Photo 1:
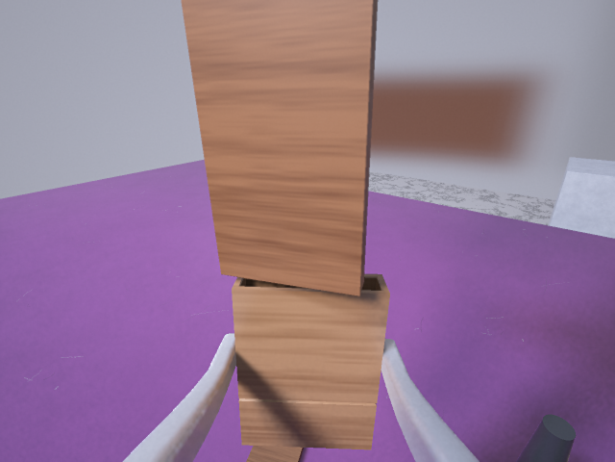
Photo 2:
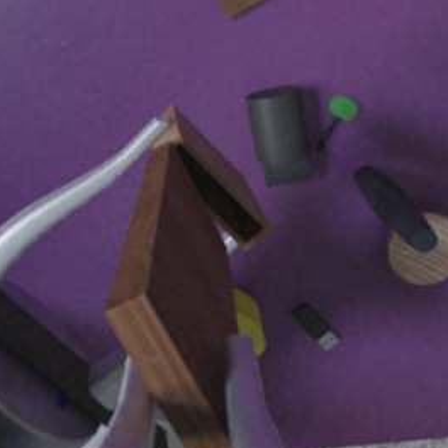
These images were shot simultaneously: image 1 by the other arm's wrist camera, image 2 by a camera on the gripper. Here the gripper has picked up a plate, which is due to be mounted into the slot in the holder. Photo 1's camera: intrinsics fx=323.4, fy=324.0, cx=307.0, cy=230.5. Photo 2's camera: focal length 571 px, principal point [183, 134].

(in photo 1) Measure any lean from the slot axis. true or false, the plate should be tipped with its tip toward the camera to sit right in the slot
true

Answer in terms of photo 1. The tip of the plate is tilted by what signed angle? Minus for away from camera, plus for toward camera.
-3°

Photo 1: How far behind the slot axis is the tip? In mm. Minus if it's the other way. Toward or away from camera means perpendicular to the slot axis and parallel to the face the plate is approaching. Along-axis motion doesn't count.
-5

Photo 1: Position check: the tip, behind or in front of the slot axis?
In front

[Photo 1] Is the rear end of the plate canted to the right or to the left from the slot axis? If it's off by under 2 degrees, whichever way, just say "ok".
Left

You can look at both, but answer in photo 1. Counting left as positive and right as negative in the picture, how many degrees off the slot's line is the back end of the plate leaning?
3°

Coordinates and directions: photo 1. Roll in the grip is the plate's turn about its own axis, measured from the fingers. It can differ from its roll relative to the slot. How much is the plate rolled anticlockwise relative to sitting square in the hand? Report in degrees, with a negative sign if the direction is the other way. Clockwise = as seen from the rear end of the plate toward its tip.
27

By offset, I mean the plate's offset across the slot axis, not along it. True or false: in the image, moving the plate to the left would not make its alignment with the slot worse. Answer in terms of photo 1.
False

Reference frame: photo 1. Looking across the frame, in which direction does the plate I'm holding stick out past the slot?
To the left.

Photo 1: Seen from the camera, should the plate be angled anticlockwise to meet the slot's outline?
Yes

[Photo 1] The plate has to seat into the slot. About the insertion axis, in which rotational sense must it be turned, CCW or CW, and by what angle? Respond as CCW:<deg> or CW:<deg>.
CCW:17
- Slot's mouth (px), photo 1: [310, 281]
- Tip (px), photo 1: [290, 278]
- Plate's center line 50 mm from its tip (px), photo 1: [279, 63]
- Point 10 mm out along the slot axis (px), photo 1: [311, 248]
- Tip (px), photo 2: [189, 198]
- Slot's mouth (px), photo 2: [213, 194]
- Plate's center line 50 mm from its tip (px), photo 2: [188, 275]
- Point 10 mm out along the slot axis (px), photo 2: [217, 206]
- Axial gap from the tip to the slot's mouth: 4 mm
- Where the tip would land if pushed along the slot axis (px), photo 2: [188, 194]
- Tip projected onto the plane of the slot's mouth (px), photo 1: [290, 290]

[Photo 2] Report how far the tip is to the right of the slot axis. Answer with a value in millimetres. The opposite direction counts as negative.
-7

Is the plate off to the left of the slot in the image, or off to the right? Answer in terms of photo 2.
It's off to the left.
